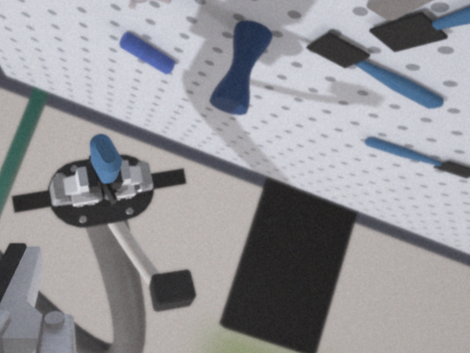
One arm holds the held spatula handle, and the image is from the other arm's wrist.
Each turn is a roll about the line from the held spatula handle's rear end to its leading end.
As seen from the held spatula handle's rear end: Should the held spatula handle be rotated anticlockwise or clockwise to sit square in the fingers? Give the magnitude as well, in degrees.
anticlockwise, 20°

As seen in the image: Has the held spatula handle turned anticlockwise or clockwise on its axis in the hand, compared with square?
anticlockwise

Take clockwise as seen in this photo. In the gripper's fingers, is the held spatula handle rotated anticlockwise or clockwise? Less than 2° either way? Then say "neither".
anticlockwise

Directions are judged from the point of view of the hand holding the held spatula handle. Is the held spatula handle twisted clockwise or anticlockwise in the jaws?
clockwise
